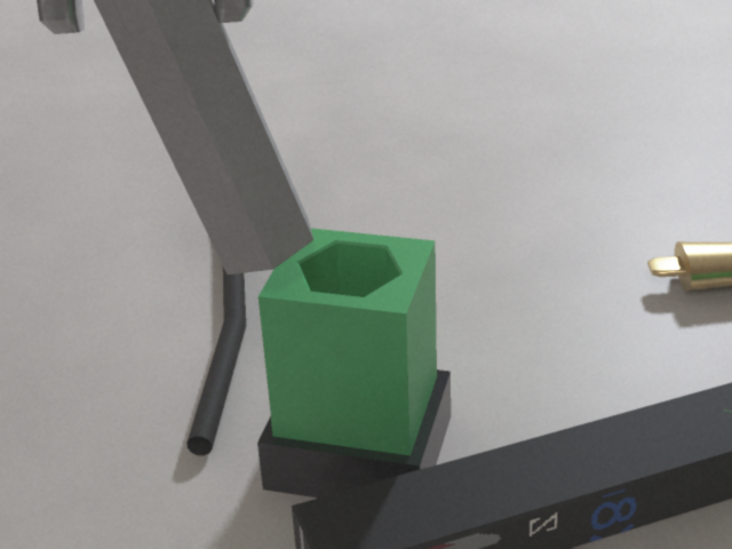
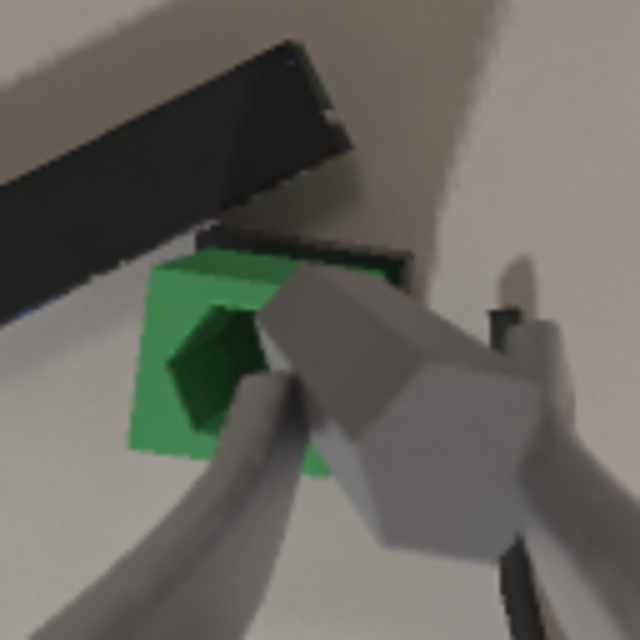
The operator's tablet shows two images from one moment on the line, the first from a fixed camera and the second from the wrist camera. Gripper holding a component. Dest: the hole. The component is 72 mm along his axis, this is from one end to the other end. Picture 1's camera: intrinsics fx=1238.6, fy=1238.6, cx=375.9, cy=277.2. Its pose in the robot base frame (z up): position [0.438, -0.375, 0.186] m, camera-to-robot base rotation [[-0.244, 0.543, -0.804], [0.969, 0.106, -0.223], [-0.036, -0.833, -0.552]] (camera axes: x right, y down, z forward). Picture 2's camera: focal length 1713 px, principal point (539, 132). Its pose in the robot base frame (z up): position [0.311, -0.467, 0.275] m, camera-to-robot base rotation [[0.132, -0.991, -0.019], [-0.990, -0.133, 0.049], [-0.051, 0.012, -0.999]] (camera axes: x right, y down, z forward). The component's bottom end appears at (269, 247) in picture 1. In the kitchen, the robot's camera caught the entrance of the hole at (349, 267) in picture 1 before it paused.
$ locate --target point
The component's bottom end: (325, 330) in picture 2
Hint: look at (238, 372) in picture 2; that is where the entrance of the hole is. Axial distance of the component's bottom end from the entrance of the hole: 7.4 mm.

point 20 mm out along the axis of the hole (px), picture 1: (343, 160)
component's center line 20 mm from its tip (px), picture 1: (218, 138)
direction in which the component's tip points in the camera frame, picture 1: [0.34, 0.81, 0.48]
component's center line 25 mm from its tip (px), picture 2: (359, 364)
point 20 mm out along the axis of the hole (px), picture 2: (196, 401)
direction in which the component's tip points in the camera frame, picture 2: [-0.26, -0.02, 0.97]
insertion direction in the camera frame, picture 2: [0.05, -0.01, 1.00]
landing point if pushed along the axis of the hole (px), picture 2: (336, 322)
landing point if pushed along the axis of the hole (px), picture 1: (272, 285)
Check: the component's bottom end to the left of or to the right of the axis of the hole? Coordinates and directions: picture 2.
right
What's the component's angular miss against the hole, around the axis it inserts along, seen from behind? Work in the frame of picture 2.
5.5 degrees clockwise
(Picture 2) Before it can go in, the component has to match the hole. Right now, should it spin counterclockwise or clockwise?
counterclockwise
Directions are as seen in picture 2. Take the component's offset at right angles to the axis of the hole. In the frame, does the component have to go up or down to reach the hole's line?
It has to go down in the frame.
